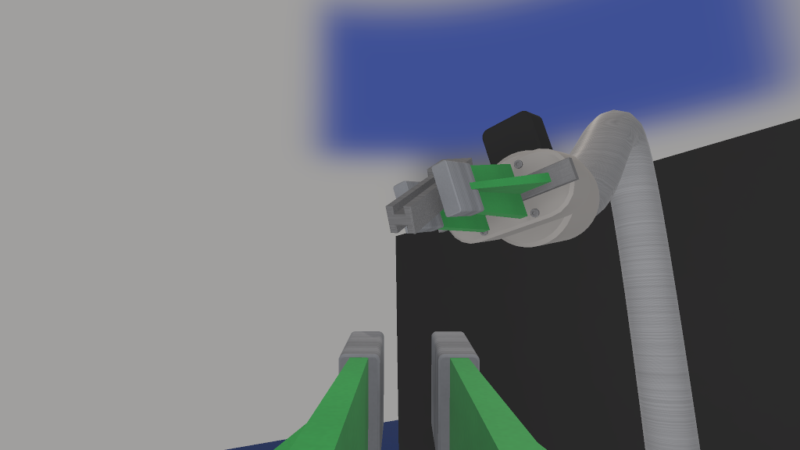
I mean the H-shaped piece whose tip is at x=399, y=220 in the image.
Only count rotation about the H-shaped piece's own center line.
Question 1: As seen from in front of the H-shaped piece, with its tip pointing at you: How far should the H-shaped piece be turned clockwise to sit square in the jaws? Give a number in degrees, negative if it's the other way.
-22
